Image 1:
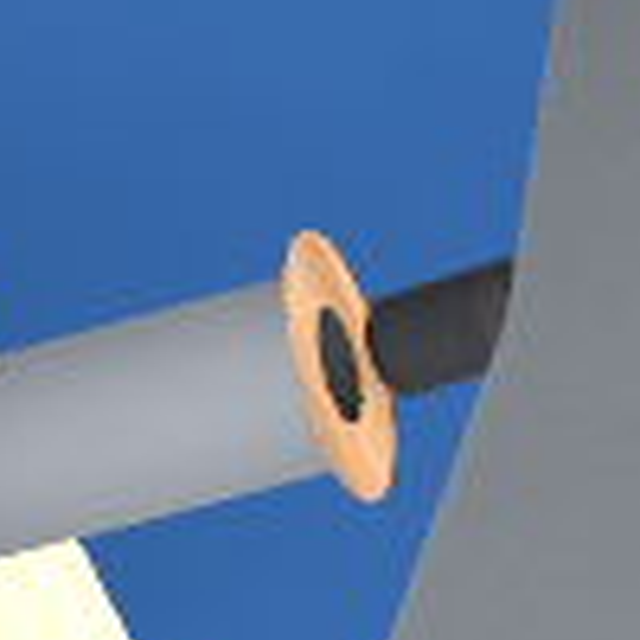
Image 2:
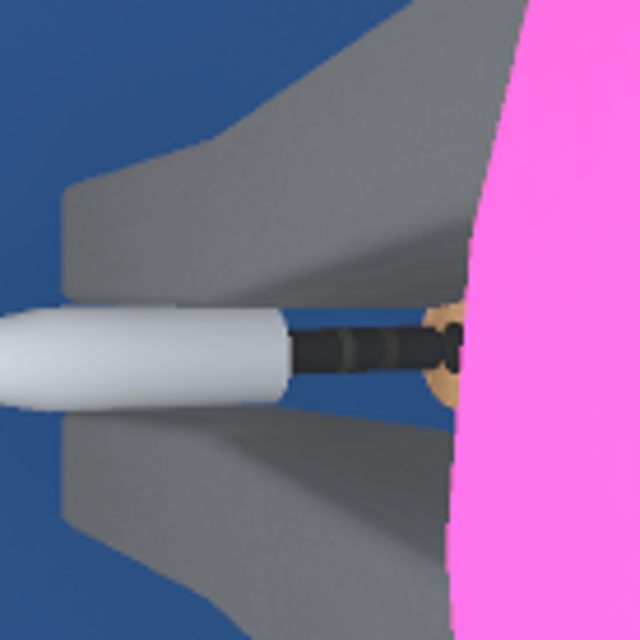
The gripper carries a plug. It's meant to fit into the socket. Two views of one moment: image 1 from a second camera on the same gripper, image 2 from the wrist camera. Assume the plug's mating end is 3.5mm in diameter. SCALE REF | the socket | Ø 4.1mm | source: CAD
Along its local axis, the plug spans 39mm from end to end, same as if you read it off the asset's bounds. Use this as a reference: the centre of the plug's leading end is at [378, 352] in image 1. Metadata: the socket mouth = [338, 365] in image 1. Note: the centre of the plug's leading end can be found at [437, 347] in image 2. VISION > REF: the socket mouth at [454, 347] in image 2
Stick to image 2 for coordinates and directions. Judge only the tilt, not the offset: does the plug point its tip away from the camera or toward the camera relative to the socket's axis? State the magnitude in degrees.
2.1° toward
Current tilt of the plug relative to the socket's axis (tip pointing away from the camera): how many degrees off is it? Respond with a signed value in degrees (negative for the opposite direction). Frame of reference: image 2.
-2.1
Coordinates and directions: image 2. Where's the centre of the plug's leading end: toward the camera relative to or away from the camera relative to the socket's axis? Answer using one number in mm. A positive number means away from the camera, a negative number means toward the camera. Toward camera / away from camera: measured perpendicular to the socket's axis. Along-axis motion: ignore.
0.1
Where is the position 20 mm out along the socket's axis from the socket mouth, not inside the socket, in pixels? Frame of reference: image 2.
[214, 349]
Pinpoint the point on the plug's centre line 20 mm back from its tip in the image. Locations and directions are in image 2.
[192, 355]
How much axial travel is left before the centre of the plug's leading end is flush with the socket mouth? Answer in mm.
1.4 mm
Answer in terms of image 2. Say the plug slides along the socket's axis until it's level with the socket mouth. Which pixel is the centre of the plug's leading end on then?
[454, 347]
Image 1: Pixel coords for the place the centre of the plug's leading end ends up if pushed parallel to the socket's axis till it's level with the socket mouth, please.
[338, 363]
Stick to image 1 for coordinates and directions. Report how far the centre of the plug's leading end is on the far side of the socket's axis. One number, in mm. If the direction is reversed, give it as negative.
0.1
